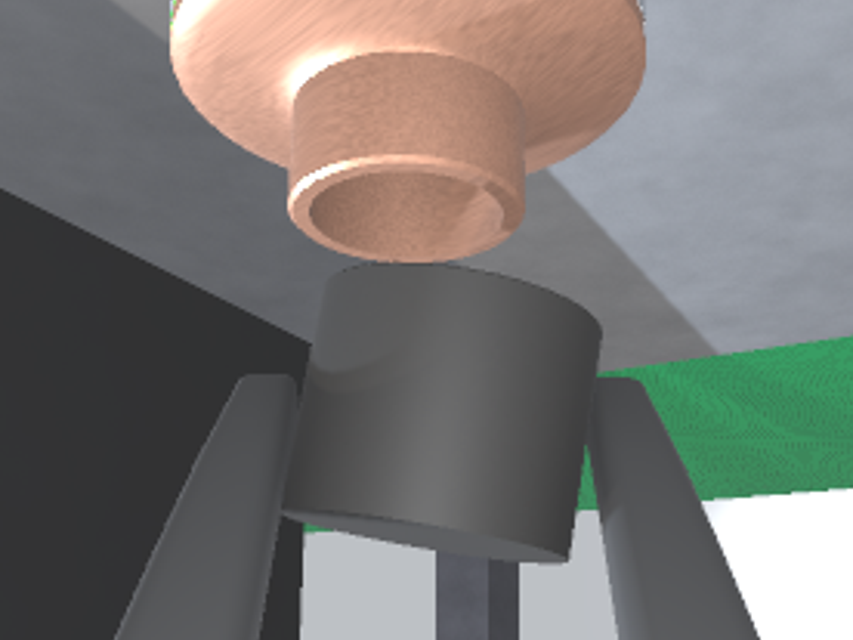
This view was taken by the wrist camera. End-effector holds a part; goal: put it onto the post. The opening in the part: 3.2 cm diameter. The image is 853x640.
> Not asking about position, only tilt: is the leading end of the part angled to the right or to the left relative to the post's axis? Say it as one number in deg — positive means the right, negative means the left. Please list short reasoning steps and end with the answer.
Leading end at (462, 313)
20 mm back along its center line: (435, 467)
If it were straight, that would be at (461, 467)
The difference has a component of 25.4 px to the left
At about 8.11 px/mm, that's 25.4 / 8.11 = 3.1 mm
Its tail end leans asin(3.1 / 20) = 9° that way, so its leading end points to the right
Answer: 9
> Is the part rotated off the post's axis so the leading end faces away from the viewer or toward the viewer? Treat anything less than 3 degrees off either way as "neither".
Toward
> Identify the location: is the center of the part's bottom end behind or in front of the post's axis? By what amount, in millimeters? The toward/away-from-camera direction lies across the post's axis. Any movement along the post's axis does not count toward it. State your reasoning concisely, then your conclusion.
Leading end at (462, 313), post at (406, 217)
Gap along the axis ≈ 14.2 mm
Pushed straight on, it lands at (462, 211)
Its miss has a component of 7.4 px toward the viewer
Scale that way ≈ 3.37 px/mm
Offset = 7.4 / 3.37 = 2.2 mm
Answer: In front, 2.2 mm
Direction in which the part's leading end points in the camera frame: [0.17, -0.97, 0.17]
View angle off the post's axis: 65 degrees
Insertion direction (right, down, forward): [0.01, -0.97, 0.24]
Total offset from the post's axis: 7.7 mm
